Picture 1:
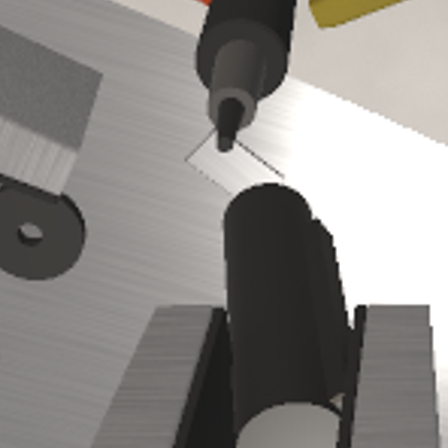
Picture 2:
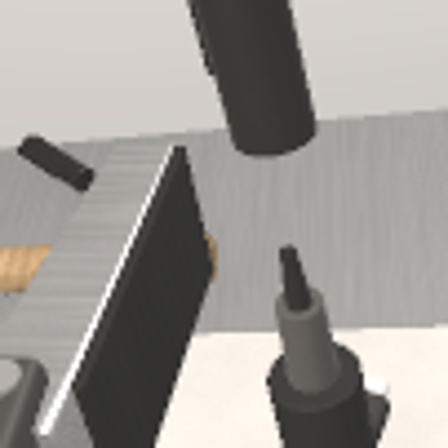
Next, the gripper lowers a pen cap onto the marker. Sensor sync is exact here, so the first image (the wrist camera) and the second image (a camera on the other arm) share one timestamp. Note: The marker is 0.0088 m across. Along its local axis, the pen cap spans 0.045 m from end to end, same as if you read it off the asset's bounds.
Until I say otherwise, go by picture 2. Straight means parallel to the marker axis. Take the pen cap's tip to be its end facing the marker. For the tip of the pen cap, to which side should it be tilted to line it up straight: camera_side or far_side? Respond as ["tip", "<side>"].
["tip", "far_side"]
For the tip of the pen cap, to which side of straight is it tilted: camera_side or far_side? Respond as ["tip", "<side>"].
["tip", "camera_side"]
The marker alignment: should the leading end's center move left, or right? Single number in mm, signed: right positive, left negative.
-1.7
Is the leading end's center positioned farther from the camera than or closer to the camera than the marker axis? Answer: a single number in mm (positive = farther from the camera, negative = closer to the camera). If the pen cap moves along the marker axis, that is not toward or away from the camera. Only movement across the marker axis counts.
8.0
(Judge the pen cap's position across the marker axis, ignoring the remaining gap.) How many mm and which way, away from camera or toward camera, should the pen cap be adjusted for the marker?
8.0 mm toward the camera.
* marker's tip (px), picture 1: (224, 145)
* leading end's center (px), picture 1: (267, 220)
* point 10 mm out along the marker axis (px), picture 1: (217, 180)
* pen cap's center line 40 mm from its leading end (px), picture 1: (289, 413)
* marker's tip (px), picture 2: (287, 250)
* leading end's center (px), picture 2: (275, 136)
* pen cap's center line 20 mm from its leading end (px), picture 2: (244, 10)
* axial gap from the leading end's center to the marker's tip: 15.6 mm
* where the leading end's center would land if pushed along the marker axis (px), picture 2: (292, 216)
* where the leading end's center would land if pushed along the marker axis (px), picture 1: (274, 163)
